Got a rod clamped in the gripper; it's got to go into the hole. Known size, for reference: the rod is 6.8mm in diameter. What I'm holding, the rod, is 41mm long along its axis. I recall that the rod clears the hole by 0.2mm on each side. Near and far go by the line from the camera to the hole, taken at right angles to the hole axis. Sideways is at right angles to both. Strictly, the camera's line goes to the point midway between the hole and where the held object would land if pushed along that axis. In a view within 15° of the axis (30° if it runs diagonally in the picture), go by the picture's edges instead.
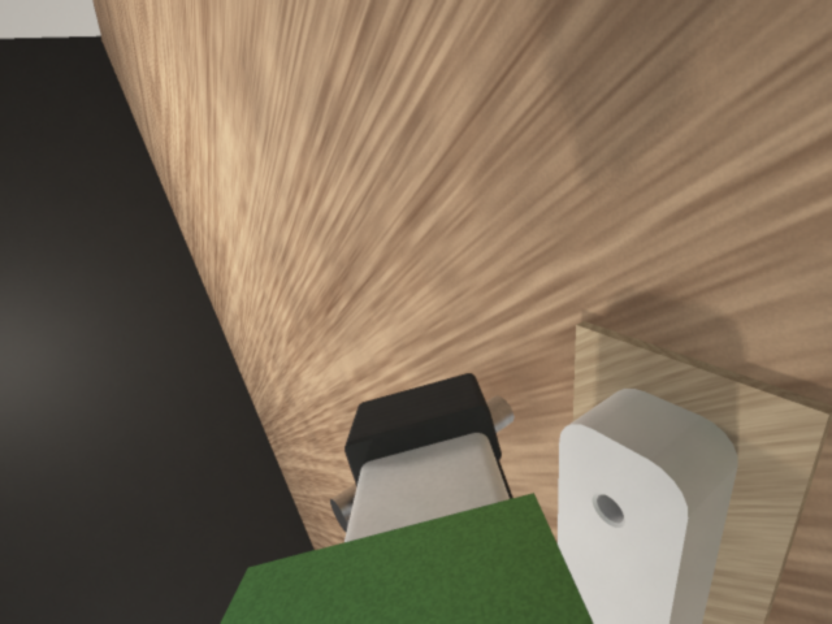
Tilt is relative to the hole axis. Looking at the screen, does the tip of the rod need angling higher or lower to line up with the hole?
Lower

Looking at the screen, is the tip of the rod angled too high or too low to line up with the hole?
Too high

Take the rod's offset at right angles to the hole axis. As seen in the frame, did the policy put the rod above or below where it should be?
Above

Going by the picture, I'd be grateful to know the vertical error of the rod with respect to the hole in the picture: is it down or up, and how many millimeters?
Up, 30.2 mm

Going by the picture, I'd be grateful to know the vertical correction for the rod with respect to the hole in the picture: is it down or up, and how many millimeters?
Down, 30.2 mm
